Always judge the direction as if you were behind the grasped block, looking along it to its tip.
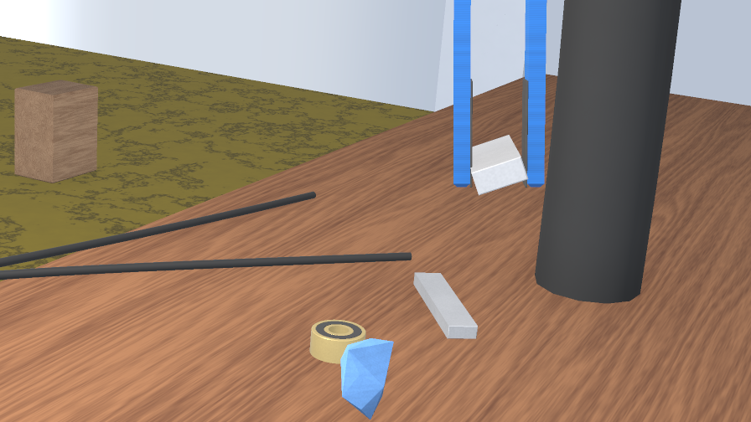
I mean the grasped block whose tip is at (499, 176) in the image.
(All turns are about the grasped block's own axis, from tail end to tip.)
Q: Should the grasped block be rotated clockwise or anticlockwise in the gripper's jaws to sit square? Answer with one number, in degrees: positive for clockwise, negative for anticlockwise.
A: -19
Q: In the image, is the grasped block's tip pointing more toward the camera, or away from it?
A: Toward
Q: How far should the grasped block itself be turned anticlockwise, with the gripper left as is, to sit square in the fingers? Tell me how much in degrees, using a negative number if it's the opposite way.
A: 19
